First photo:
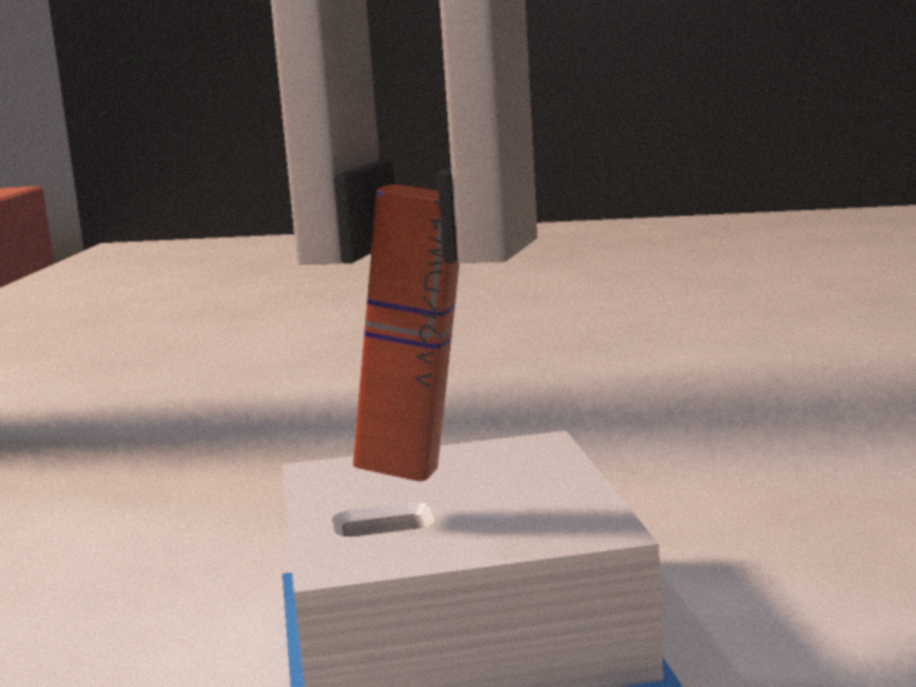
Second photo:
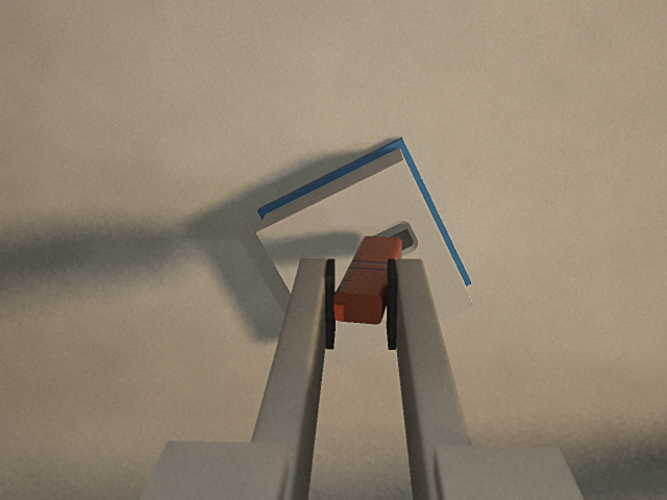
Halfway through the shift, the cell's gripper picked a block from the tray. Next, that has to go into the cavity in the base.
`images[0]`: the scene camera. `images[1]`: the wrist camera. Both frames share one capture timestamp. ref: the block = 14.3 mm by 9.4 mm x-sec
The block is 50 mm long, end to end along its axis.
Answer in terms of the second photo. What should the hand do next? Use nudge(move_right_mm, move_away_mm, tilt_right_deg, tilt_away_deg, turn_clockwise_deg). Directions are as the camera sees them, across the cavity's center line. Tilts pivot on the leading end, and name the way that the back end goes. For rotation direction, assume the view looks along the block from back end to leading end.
nudge(3.8, 2.0, 10, 0, -27)
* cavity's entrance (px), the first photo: [382, 519]
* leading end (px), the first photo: [395, 466]
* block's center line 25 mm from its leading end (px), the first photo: [408, 334]
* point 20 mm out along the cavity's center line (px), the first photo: [373, 416]
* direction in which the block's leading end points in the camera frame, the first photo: [-0.10, 0.96, 0.27]
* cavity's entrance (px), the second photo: [391, 242]
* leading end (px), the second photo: [382, 248]
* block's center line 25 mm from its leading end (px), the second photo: [371, 275]
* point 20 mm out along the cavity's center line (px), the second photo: [394, 261]
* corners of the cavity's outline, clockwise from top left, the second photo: [368, 239], [404, 222], [415, 245], [379, 262]
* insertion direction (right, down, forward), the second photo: [0.04, -0.33, 0.94]
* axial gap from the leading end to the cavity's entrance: 11.1 mm
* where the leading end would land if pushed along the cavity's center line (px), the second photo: [381, 239]
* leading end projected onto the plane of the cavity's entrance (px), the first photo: [400, 523]
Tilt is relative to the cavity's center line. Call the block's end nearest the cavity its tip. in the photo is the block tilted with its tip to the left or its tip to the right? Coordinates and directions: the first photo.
left
